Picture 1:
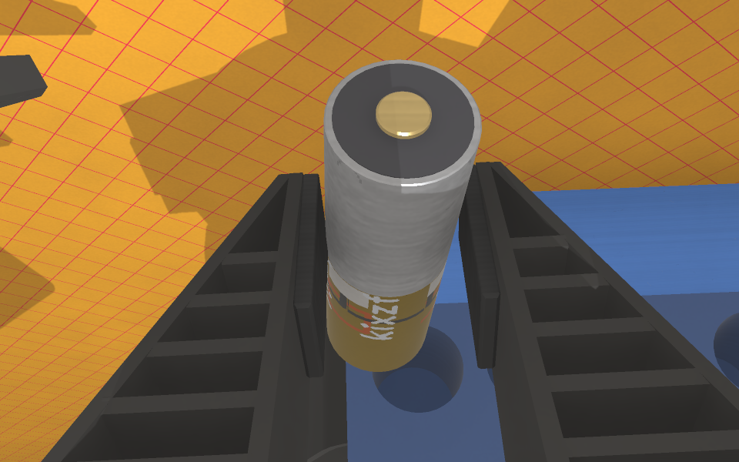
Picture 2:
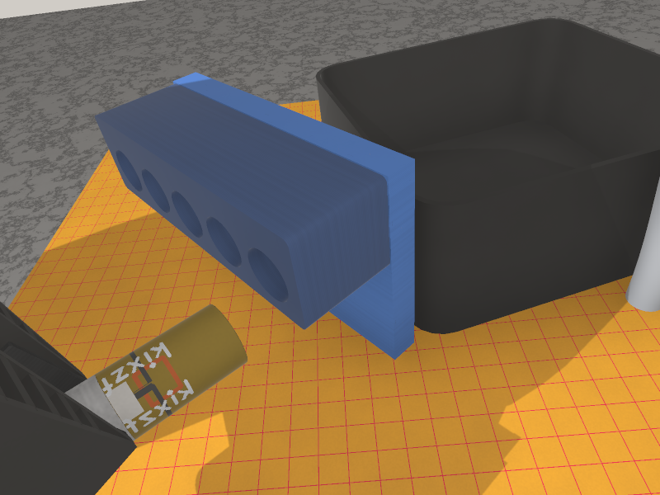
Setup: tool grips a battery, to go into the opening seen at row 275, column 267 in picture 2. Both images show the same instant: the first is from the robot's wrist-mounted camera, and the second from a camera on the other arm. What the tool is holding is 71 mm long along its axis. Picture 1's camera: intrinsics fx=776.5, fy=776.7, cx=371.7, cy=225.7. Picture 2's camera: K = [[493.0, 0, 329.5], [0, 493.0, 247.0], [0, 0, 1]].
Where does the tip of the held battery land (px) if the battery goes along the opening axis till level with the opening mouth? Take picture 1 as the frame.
(377, 361)

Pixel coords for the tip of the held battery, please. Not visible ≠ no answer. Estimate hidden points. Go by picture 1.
(376, 324)

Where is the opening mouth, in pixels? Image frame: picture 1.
(417, 367)

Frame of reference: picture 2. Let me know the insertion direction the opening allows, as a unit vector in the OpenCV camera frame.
[0.73, -0.50, 0.47]

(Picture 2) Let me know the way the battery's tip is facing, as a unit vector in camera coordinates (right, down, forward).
[0.77, -0.48, 0.42]

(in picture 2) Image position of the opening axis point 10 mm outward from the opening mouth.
(243, 291)

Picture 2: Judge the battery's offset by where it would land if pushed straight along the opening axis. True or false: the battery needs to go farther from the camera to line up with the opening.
True

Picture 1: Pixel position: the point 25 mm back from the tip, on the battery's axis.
(383, 271)

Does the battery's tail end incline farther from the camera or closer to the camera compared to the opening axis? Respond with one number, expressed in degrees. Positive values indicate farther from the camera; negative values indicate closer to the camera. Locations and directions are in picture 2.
3

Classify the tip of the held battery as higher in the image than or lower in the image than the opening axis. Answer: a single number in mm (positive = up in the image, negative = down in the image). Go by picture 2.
-8.0

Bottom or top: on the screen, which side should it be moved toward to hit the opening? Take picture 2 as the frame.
top

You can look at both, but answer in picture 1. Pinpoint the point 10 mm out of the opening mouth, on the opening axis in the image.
(419, 352)

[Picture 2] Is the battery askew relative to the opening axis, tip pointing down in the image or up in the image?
down

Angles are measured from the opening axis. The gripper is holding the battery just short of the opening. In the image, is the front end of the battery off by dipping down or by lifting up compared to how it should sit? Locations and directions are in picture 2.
down

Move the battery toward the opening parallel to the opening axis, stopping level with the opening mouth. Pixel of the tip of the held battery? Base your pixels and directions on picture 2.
(285, 292)

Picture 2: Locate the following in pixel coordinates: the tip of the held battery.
(228, 332)

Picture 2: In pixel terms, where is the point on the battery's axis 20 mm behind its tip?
(169, 371)
